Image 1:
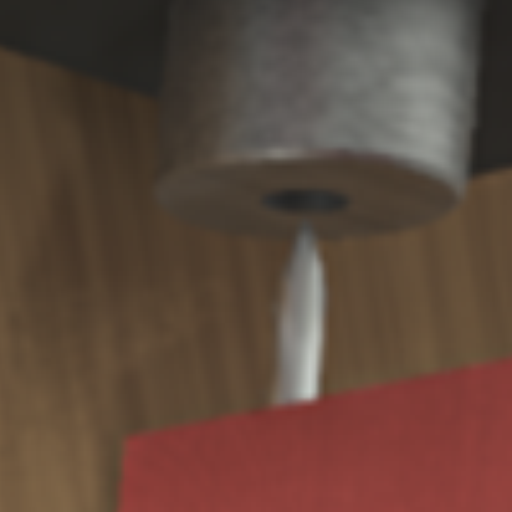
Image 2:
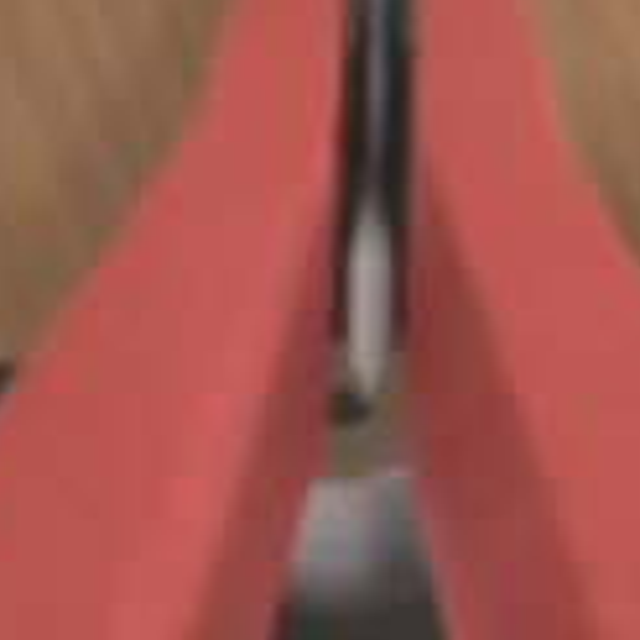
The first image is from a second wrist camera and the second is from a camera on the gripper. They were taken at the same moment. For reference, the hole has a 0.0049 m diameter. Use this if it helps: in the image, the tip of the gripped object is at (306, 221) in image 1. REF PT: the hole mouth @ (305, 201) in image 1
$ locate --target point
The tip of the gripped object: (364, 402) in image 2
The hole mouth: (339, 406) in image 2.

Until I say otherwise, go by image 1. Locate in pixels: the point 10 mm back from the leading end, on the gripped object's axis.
(290, 395)

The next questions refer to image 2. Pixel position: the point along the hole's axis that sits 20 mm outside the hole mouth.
(346, 162)

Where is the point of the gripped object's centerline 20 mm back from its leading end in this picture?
(373, 154)

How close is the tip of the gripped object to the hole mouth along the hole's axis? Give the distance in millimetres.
2.0 mm

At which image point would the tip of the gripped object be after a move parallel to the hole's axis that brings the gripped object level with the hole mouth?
(364, 425)

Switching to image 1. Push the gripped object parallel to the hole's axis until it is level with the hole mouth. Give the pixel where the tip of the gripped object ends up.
(309, 186)

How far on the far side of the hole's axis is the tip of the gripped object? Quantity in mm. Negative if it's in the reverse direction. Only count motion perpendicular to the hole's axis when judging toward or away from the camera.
-2.8

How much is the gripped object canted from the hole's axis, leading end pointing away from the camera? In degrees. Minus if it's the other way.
0

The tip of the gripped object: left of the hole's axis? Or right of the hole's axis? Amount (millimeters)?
0.1 mm right
